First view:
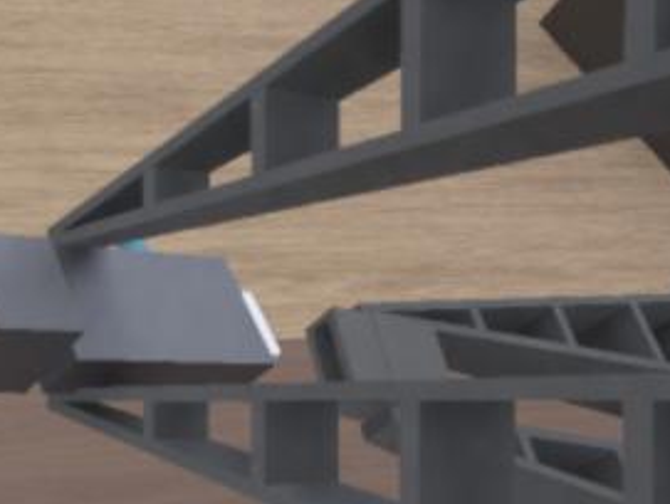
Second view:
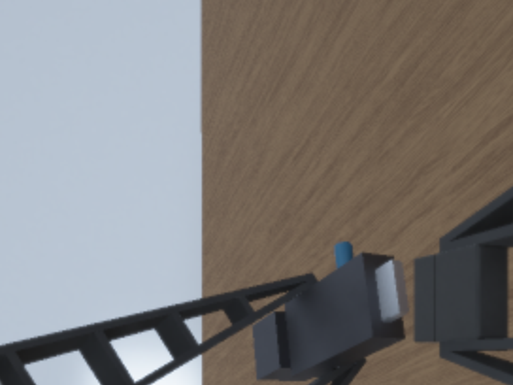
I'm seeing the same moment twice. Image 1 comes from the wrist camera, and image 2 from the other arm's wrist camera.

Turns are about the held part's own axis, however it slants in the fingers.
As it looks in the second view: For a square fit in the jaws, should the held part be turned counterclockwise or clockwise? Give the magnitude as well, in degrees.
Counterclockwise, 30.8°
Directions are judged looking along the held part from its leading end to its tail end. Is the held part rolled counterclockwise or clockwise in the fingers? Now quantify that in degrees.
Clockwise, 30.8°
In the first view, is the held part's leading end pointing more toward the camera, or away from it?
Away
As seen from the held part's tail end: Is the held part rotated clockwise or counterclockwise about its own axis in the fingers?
Counterclockwise
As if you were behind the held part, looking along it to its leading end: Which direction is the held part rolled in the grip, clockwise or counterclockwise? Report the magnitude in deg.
Counterclockwise, 30.8°
